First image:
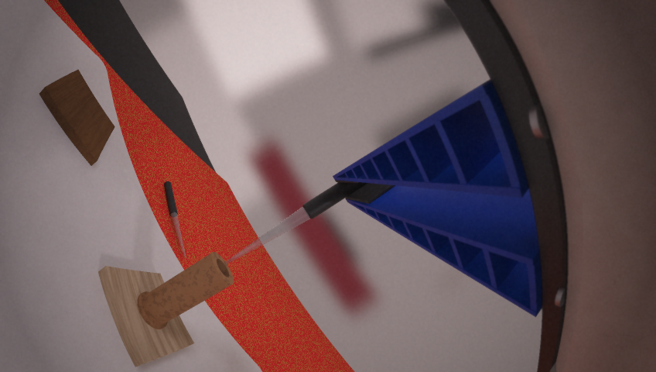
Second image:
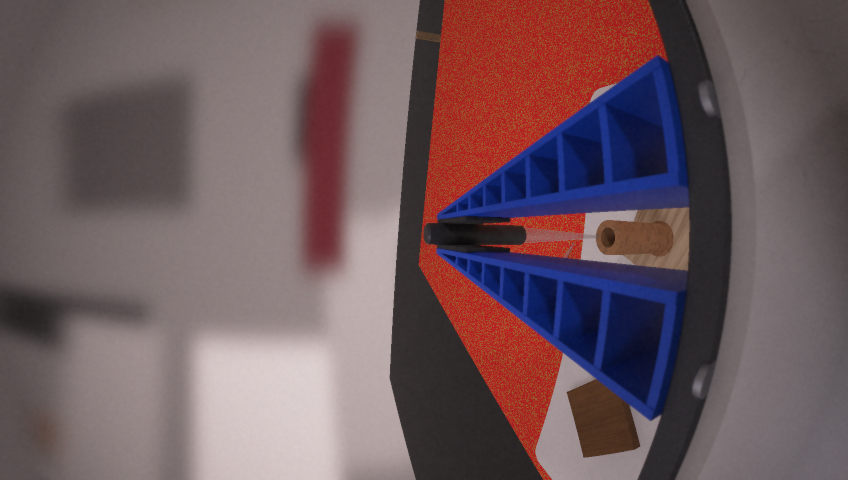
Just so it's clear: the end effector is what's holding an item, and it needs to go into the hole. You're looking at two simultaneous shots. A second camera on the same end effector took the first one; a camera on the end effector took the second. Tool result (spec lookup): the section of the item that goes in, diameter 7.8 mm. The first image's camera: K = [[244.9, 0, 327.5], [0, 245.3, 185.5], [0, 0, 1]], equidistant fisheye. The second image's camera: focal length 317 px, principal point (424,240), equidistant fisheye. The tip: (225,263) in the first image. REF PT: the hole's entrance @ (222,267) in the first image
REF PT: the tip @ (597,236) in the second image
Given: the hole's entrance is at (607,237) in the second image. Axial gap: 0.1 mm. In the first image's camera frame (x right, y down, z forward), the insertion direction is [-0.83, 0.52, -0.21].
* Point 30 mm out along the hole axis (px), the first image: (269,238)
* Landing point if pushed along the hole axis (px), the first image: (225,263)
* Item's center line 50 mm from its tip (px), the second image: (528,235)
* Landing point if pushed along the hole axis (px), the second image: (597,236)
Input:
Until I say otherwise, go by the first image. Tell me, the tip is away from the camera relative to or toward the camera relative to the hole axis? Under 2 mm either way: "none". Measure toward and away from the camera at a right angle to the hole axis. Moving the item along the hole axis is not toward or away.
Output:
Away
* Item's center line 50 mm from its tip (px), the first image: (300,216)
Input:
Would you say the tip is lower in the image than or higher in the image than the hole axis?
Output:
Higher
